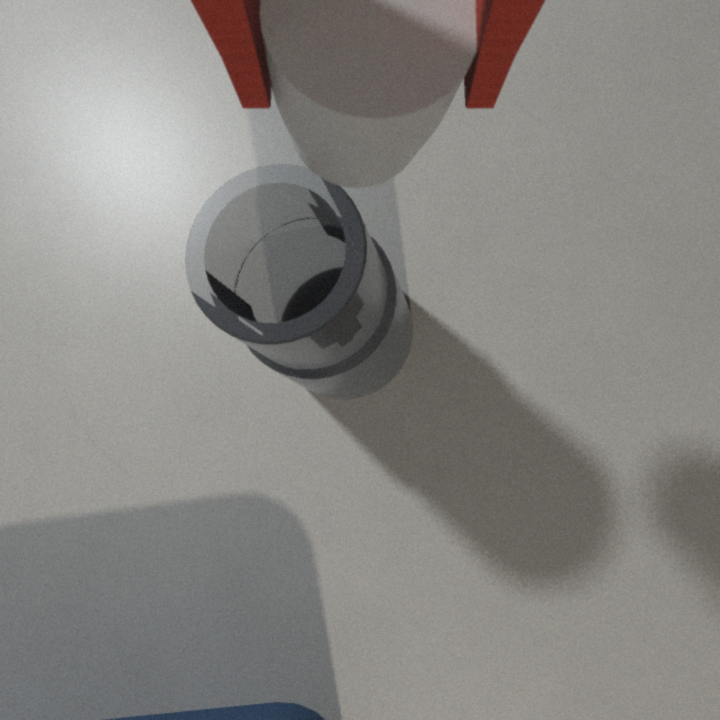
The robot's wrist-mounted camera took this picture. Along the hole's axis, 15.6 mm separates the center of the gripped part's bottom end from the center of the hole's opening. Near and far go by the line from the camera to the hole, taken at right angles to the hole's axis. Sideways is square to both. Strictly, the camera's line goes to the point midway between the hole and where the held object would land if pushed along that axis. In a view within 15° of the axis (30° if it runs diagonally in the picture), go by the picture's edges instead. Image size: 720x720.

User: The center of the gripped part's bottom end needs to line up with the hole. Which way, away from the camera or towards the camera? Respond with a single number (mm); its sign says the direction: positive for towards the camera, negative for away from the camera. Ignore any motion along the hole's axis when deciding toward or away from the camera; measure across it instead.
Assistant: 4
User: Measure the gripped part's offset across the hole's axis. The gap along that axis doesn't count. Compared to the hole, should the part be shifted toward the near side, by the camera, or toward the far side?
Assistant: Toward the near side, 4 mm.
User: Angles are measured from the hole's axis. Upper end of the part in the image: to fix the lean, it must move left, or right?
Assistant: left
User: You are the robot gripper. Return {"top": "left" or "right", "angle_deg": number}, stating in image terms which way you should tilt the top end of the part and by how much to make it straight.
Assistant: {"top": "left", "angle_deg": 12}
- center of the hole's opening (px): (273, 251)
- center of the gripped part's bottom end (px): (355, 125)
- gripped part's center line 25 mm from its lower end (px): (371, 17)
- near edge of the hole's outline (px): (307, 312)
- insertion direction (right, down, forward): [0.15, 0.16, 0.98]
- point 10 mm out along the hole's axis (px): (255, 231)
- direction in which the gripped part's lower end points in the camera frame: [-0.09, 0.17, 0.98]
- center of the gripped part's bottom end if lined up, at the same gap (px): (244, 218)
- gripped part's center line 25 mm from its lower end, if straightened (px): (317, 19)
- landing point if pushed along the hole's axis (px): (370, 170)
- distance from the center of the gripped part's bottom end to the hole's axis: 20 mm
